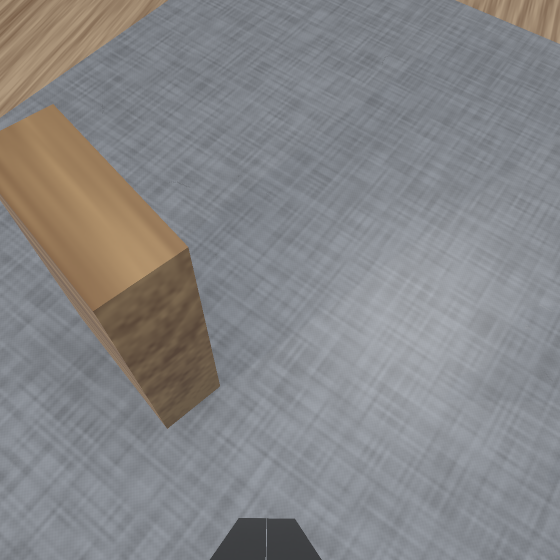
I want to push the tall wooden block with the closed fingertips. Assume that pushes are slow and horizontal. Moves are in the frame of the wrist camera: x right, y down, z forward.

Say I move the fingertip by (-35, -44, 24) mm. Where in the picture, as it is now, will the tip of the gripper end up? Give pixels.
(150, 341)

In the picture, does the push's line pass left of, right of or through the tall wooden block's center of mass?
Through it

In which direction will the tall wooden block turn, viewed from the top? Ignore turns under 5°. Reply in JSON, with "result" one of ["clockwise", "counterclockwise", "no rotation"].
{"result": "no rotation"}
